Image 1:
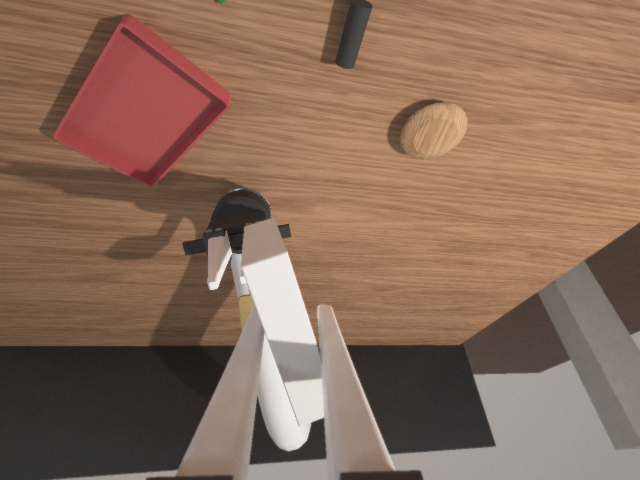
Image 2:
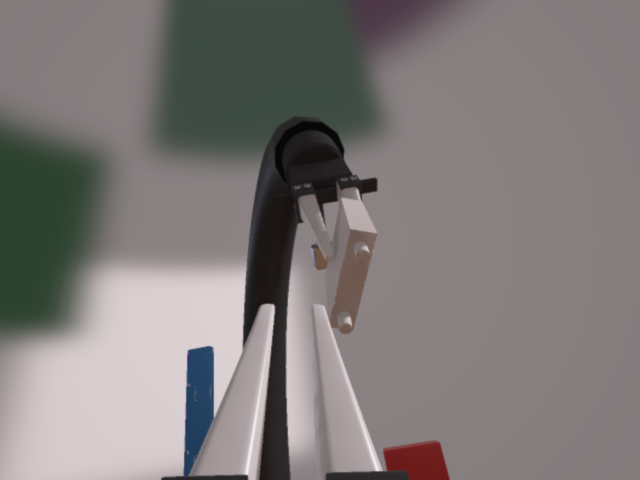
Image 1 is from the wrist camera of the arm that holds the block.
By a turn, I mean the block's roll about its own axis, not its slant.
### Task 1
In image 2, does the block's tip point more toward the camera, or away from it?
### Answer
Toward

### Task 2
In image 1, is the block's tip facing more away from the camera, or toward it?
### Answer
Away

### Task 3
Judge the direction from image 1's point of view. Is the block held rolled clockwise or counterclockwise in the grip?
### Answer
Counterclockwise

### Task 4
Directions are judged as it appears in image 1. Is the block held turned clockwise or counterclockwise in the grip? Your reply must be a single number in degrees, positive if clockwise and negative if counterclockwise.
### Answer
-18
